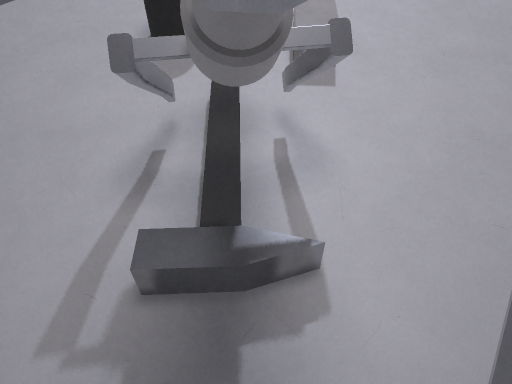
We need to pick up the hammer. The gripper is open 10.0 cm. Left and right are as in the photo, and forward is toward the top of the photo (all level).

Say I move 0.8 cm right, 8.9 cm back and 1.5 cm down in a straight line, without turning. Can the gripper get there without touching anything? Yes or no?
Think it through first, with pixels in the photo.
Path of the gripper's tip: [229, 86] to [235, 164]
Height above the table: 3.6 cm to 2.1 cm
Nothing is in the way.
Answer: Yes
